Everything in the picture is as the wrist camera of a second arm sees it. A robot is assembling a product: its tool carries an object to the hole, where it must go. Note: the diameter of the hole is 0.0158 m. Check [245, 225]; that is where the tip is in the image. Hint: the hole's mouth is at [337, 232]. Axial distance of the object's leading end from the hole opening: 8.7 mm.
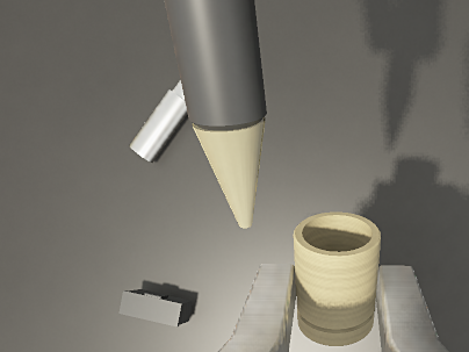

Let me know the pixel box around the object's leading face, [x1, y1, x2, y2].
[239, 222, 252, 228]
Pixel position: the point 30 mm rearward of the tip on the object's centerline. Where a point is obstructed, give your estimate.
[218, 50]
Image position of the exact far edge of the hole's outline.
[334, 215]
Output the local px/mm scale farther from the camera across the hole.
2.4
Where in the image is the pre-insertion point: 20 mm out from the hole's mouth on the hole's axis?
[338, 145]
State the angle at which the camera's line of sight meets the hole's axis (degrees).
58.9°
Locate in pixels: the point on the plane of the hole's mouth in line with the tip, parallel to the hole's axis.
[250, 262]
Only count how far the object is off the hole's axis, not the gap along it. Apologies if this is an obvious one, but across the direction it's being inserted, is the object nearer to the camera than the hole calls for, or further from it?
nearer
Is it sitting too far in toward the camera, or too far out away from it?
Too far in toward the camera
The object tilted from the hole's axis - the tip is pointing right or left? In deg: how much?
Right, 2.1°
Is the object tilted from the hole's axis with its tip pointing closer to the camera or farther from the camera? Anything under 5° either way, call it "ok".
ok
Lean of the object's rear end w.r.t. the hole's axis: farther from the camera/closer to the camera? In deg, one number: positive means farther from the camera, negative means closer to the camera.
2.6
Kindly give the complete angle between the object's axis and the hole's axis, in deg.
3.3°
